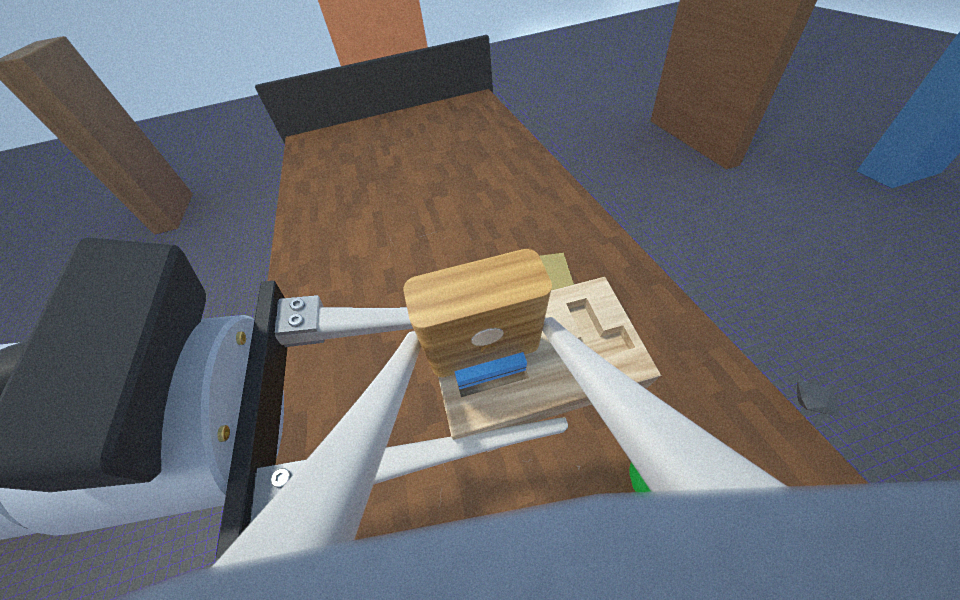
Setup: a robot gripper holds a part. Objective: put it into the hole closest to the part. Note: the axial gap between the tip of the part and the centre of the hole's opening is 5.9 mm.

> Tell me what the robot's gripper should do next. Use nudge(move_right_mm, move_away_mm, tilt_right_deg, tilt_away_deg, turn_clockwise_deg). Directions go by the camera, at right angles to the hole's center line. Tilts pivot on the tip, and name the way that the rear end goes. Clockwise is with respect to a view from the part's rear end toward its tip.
nudge(0.6, 0.1, 0, 0, 0)
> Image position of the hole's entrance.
[485, 355]
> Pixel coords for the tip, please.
[483, 350]
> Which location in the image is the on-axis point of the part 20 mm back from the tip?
[481, 327]
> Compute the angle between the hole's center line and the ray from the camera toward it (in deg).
23
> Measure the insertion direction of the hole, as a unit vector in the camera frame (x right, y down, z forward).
[0.04, 0.52, 0.85]
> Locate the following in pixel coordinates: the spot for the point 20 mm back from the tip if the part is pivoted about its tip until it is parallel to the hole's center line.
[481, 327]
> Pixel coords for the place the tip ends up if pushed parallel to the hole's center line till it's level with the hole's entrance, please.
[484, 356]
